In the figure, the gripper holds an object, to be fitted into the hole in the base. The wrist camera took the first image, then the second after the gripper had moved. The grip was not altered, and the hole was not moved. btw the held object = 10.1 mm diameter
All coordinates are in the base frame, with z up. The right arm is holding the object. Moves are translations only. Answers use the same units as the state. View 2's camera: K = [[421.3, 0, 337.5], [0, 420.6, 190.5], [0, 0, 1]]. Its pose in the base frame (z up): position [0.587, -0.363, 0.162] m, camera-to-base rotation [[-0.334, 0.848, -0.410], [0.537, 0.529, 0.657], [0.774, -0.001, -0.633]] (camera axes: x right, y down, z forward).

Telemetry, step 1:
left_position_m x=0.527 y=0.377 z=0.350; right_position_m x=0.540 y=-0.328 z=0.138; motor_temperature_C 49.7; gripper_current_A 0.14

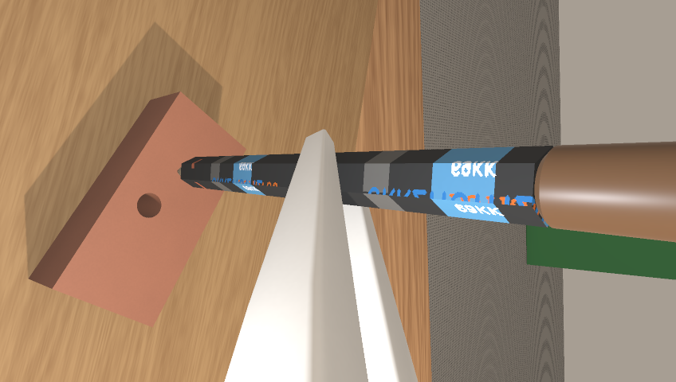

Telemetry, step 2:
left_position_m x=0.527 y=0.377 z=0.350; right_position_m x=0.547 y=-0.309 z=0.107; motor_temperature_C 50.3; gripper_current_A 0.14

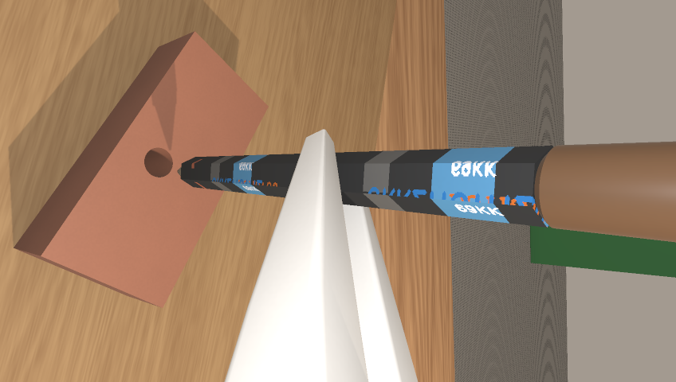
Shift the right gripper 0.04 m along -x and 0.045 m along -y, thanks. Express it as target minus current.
x=-0.040 y=-0.045 z=0.000
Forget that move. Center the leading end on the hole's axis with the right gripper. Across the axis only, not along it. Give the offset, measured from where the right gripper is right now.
x=-0.001 y=-0.005 z=0.000
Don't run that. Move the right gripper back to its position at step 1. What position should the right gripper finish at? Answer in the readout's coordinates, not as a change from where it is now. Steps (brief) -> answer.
Now at x=0.547 y=-0.309 z=0.107
Move by x=-0.007 y=-0.019 z=0.031
x: 0.547 - 0.007 = 0.540
y: -0.309 - 0.019 = -0.328
z: 0.107 + 0.031 = 0.138
=> x=0.540 y=-0.328 z=0.138
